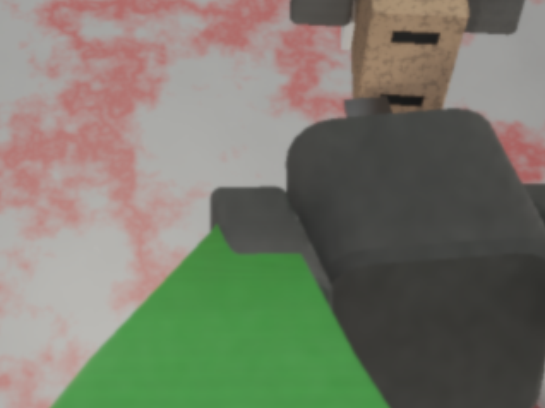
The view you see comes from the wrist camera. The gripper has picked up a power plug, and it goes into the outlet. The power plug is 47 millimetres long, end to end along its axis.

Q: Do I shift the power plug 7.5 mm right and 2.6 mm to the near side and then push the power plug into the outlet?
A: Not yet. Swing the power plug's back end 9° left and 11° to the far side, pivoting on its leading end. Roll it 5° clockwise, as seen from its back end. Then make that move, and push it straight in.

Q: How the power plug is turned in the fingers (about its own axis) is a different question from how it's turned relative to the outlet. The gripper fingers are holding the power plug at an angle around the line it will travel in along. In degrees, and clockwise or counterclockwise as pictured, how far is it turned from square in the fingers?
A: 5 degrees, counterclockwise

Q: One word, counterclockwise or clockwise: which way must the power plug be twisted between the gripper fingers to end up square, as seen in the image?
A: clockwise

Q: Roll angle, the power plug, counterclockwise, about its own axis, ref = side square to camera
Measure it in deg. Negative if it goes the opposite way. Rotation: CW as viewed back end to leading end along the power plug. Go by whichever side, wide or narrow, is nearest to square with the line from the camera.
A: -16

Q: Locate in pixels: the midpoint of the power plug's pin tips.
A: (363, 136)

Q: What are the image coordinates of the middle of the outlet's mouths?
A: (407, 70)

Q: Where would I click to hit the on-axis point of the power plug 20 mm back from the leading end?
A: (388, 214)

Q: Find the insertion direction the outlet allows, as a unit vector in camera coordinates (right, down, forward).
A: [0.11, -0.76, 0.64]

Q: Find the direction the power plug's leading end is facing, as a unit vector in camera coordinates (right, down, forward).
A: [0.00, -0.61, 0.79]

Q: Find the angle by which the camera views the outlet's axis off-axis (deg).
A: 40°

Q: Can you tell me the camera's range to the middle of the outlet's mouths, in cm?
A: 15.4 cm

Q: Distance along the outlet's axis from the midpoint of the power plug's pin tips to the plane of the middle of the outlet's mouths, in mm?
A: 11.4 mm

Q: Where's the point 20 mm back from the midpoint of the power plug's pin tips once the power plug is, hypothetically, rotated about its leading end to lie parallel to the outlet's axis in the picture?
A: (367, 236)

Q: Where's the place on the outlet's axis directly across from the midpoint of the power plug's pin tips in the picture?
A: (412, 119)

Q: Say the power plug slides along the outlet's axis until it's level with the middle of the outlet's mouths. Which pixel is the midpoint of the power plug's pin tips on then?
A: (360, 87)
